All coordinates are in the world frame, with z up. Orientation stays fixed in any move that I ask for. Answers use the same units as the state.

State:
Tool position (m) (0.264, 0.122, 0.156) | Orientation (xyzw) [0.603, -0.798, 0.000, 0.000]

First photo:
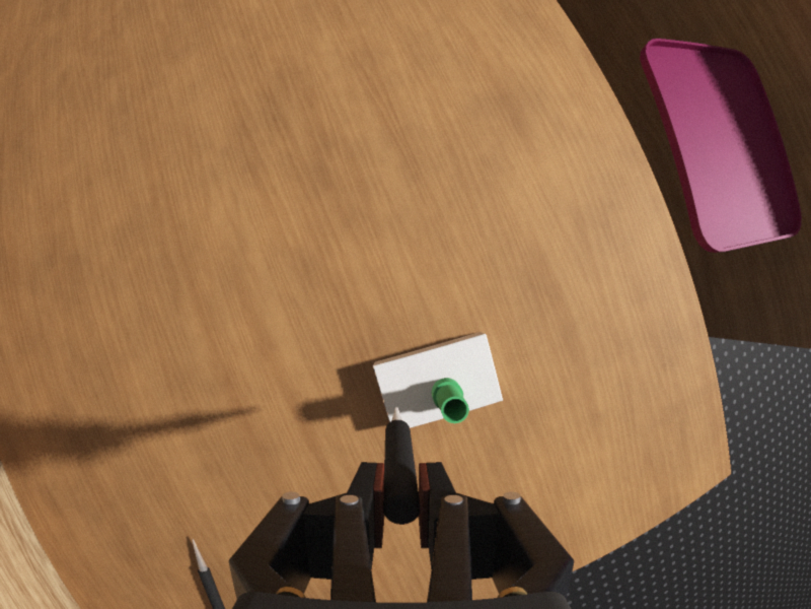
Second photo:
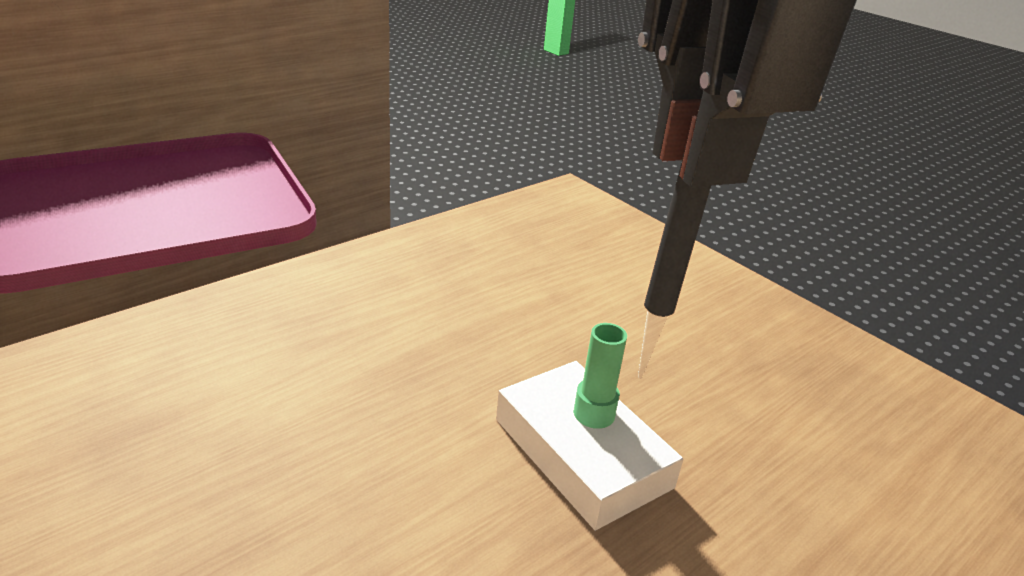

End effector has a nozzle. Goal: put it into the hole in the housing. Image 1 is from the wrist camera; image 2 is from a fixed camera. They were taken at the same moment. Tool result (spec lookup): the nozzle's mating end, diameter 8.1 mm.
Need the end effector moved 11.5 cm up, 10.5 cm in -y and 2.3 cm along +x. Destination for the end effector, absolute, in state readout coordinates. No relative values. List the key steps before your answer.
Now at (0.264, 0.122, 0.156)
Move by (0.023, -0.105, 0.115)
x: 0.264 + 0.023 = 0.287
y: 0.122 - 0.105 = 0.017
z: 0.156 + 0.115 = 0.271
=> (0.287, 0.017, 0.271)
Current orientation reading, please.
[0.603, -0.798, 0.000, 0.000]
